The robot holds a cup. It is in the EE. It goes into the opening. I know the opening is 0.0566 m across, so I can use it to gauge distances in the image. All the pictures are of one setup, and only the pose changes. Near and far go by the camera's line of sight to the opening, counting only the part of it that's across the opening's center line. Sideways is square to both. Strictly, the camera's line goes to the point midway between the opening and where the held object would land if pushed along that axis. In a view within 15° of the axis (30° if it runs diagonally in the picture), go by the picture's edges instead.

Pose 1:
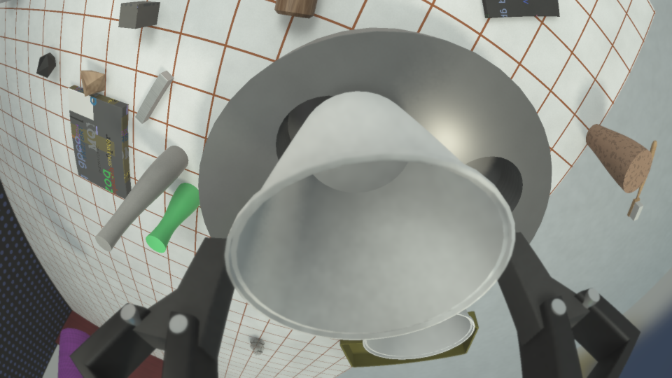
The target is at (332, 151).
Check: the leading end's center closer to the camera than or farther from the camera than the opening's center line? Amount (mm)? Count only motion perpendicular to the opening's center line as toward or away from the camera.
5.9 mm closer
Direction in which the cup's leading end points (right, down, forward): [0.00, -0.60, 0.80]

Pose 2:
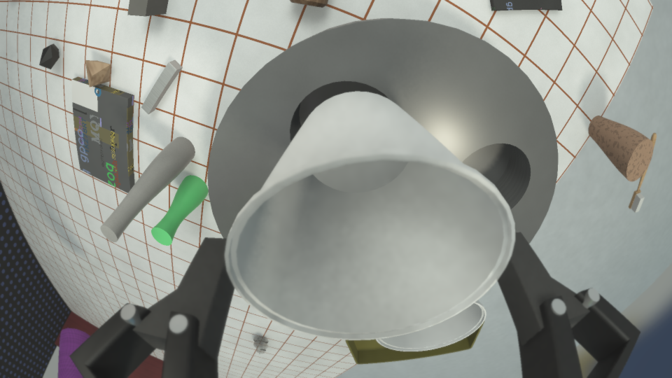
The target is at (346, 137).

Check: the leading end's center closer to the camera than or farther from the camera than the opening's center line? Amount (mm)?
0.8 mm farther
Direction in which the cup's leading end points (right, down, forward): [0.00, -0.60, 0.80]

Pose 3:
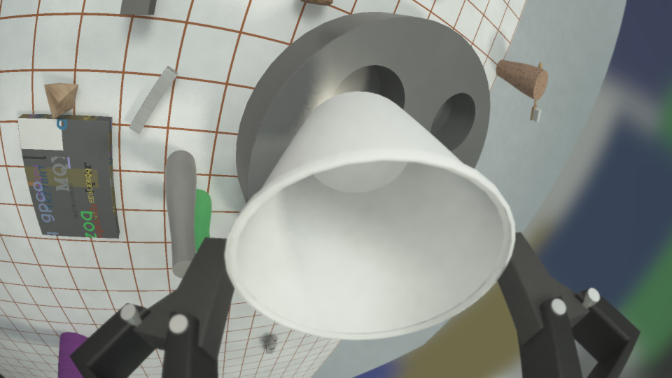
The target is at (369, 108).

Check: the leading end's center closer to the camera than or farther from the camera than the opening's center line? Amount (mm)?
25.5 mm closer
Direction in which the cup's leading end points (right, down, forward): [0.00, -0.60, 0.80]

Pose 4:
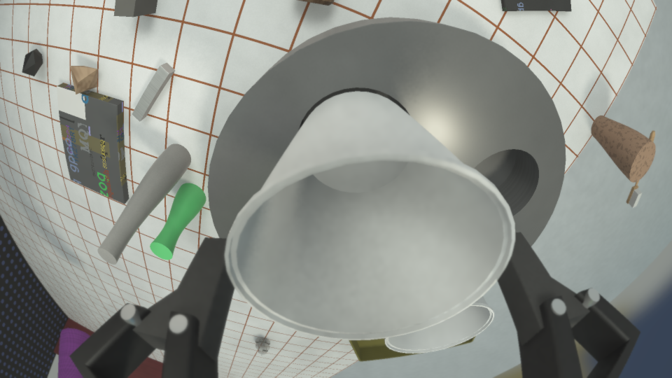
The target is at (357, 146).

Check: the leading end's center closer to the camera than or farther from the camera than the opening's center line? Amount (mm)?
0.0 mm
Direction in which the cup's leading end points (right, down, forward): [0.00, -0.60, 0.80]

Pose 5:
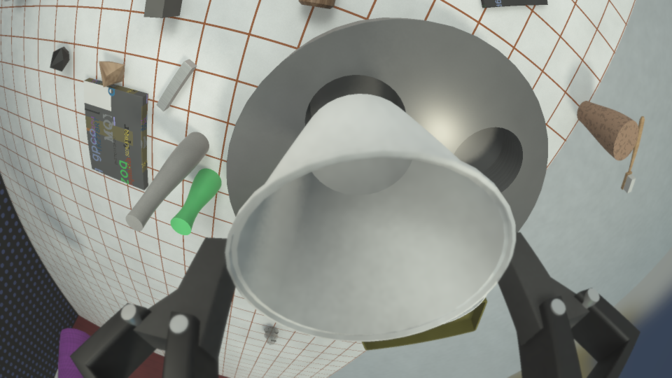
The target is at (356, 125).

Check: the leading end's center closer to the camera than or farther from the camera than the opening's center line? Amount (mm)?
1.0 mm farther
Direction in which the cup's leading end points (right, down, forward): [0.02, -0.59, 0.81]

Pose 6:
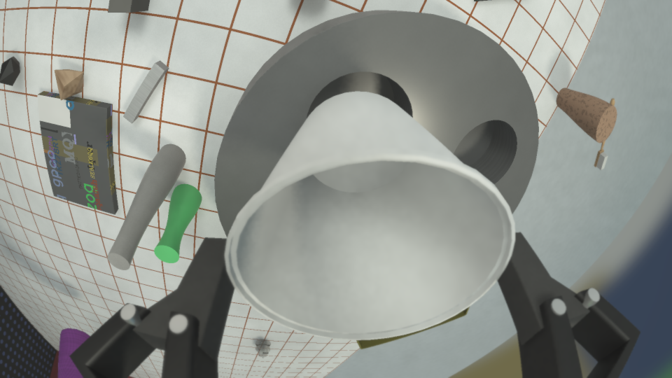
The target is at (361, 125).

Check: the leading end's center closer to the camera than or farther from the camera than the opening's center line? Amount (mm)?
0.6 mm farther
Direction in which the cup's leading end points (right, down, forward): [0.00, -0.60, 0.80]

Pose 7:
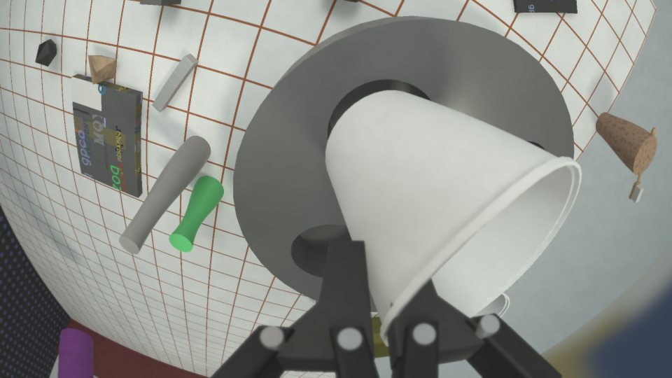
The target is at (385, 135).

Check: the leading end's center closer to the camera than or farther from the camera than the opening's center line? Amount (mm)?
1.3 mm closer
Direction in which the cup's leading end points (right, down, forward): [-0.36, -0.59, 0.72]

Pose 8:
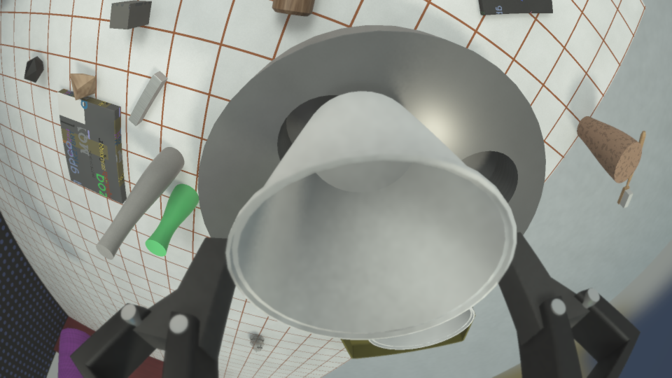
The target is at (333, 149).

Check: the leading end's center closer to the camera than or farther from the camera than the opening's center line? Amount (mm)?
4.5 mm closer
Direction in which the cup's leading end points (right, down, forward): [0.02, -0.60, 0.80]
